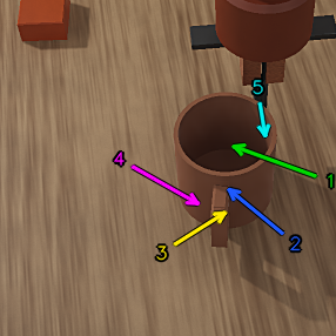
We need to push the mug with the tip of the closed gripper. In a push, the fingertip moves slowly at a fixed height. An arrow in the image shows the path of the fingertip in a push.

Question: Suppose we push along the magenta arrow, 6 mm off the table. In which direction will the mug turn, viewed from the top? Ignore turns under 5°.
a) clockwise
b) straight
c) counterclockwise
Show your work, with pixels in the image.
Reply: The push goes from (133, 166) to (197, 203).
In the image, it goes mostly right.
The center of mass is at (224, 171). Projected to the push's height, it's at (225, 189).
The push's line passes below the center of mass.
Pushing right, below the center of mass, turns it counterclockwise.
Answer: c
